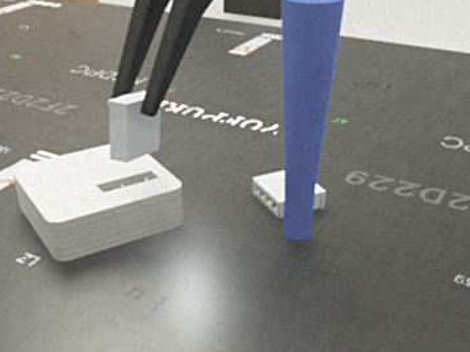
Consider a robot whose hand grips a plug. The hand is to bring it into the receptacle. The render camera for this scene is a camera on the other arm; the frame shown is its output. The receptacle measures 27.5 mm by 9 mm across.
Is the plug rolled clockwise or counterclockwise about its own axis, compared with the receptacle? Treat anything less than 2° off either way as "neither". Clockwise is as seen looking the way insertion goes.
Counterclockwise
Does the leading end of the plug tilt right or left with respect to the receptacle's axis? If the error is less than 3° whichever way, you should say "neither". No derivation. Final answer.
Left
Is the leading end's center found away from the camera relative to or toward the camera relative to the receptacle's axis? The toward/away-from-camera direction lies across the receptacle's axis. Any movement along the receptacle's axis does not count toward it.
Toward
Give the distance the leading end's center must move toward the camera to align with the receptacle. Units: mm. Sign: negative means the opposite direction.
-2.8
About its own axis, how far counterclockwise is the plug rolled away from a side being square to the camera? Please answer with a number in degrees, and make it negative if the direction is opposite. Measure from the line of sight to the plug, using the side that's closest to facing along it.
-31
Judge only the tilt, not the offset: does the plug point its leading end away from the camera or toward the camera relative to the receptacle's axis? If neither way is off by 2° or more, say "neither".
Toward
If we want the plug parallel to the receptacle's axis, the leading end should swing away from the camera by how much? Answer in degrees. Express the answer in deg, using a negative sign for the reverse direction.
9
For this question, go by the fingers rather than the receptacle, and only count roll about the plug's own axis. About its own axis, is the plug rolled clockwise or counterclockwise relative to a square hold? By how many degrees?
13° counterclockwise
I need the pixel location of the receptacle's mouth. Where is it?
(127, 181)
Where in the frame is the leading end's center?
(135, 154)
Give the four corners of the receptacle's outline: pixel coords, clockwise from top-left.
(95, 184), (151, 170), (159, 177), (102, 193)
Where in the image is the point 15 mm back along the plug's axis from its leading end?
(135, 119)
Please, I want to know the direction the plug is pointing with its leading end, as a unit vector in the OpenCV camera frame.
[-0.08, 0.89, 0.45]
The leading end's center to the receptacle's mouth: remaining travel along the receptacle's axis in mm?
13.9 mm
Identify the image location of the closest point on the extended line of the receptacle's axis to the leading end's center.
(124, 152)
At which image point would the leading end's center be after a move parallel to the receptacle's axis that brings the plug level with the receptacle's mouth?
(138, 183)
